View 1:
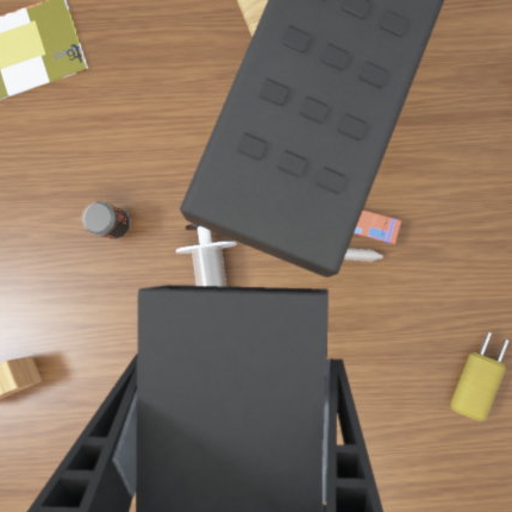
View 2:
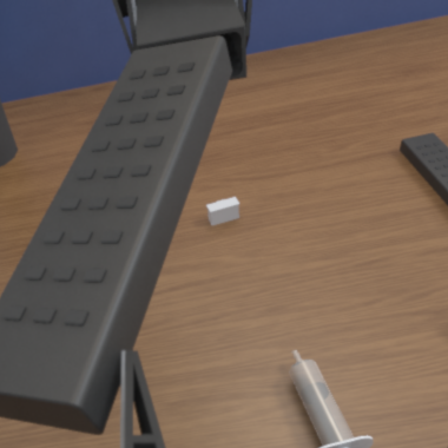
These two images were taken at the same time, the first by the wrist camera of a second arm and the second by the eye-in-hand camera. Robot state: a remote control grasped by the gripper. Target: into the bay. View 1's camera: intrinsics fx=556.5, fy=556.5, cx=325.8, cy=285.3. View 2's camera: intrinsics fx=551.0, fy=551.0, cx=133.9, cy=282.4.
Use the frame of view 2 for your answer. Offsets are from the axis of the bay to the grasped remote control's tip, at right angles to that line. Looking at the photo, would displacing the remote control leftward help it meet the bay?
No

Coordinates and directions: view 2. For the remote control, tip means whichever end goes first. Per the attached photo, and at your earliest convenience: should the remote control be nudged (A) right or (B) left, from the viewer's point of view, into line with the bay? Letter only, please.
A

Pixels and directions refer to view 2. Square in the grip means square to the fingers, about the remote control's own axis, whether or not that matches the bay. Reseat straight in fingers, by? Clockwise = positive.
+20.6°

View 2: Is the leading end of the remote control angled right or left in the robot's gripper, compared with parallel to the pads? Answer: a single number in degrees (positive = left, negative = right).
-17.8

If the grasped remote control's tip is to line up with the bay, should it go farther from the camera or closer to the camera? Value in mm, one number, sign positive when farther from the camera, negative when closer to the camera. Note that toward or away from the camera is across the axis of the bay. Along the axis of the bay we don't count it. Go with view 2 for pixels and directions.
5

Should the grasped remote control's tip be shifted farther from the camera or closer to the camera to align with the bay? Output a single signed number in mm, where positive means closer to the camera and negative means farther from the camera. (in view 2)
-5

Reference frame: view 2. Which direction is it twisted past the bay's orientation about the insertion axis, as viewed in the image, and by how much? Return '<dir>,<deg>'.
counterclockwise,8.6

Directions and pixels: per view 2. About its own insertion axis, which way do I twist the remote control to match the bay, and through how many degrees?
Clockwise, through 8.6 degrees.

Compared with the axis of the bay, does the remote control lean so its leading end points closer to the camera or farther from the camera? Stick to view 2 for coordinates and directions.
Closer

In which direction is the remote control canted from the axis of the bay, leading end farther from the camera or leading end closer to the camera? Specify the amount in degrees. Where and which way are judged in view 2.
Closer, 7.3 degrees

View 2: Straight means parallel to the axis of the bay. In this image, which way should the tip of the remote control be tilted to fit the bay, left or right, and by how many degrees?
Left, 20.2 degrees

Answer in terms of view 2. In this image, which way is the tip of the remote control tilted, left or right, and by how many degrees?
Right, 20.2 degrees
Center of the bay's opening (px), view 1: [240, 288]
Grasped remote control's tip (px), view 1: [258, 246]
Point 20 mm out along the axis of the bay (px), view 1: [242, 196]
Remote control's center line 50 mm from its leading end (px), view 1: [344, 36]
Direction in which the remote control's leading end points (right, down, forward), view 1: [-0.36, 0.93, -0.10]
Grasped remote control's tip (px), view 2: [181, 62]
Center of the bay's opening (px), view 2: [193, 61]
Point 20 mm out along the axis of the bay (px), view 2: [198, 85]
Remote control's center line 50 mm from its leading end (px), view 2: [138, 157]
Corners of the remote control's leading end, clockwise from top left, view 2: [130, 50], [224, 34], [233, 74], [144, 87]
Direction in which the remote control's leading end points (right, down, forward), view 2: [0.30, -0.79, 0.54]
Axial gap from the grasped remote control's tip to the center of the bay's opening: 9 mm
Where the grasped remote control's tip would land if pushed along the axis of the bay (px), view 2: [179, 52]
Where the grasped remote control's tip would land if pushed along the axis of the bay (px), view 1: [258, 290]

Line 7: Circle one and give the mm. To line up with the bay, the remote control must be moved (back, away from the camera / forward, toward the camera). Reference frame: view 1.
Back, away from the camera, 5 mm

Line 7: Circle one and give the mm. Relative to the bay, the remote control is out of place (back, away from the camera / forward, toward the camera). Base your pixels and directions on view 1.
Forward, toward the camera, 5 mm
